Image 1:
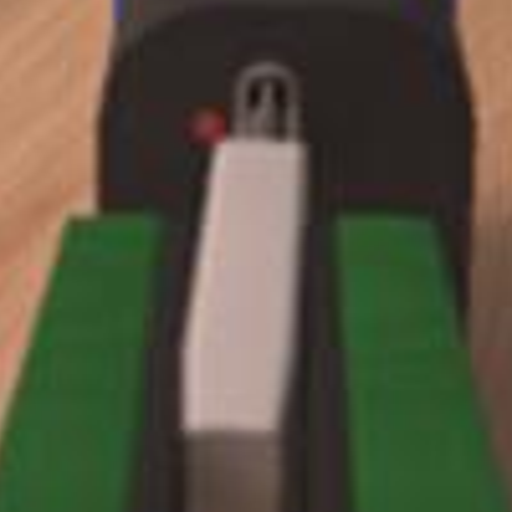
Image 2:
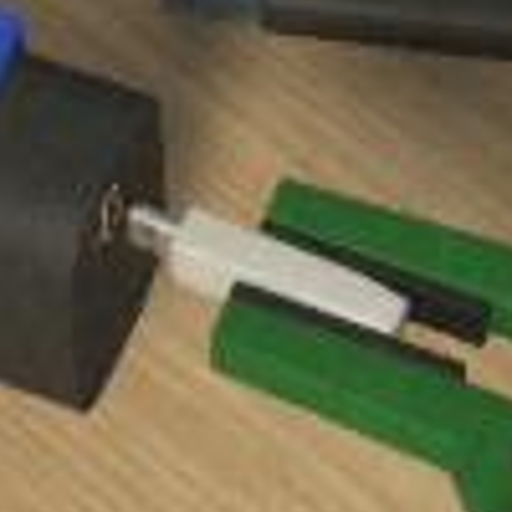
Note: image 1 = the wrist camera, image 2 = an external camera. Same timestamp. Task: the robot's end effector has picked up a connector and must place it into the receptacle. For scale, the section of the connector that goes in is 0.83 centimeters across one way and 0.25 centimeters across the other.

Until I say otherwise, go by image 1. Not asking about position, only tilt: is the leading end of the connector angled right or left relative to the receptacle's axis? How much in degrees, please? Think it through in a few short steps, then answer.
Leading end at [265, 154]
30 mm back along its center line: [240, 413]
If it were straight, that would be at [264, 414]
The difference has a component of 24.6 px left
At about 16.9 px/mm, that's 24.6 / 16.9 = 1.5 mm
Its tail end leans asin(1.5 / 30) = 3° that way, so its leading end points right
Answer: right, 3 deg
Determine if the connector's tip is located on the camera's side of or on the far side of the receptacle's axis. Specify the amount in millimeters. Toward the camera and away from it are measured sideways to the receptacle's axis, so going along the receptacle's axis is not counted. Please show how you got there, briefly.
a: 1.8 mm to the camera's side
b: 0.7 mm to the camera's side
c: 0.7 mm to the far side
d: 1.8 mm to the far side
Image 1: leading end at [265, 154], receptacle at [266, 126]
Image 2: leading end at [132, 222], receptacle at [111, 211]
Let g be the gap along the axis, d the offset away from image 1's camera, and s the offset to the right in image 1
s ≈ -0.1 mm
In image 1 it looks 2.0 mm out along the axis: 0.48 g + 0.88 d = 2.0
In image 2 it looks 2.9 mm out along the axis: 0.98 g + 0.19 d + 0.09 s = 2.9
Solving: g = 2.8 mm, d = 0.7 mm
Answer: c
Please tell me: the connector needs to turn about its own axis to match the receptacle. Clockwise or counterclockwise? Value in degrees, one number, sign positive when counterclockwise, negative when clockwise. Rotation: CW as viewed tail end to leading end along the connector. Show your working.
Across its leading end, its midline runs from [249, 153] to [282, 155]
Matched to the receptacle, that would run from [249, 153] to [282, 155]
So it's rolled about 0°
Answer: 0
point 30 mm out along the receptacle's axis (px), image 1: [266, 372]
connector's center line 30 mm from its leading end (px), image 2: [348, 310]
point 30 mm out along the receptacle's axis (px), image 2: [331, 290]
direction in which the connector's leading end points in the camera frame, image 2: [-0.90, -0.35, 0.25]
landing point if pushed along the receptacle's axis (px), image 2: [111, 214]
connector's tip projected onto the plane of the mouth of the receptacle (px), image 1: [265, 135]
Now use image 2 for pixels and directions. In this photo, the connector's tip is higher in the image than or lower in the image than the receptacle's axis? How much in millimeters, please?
lower, 0.4 mm
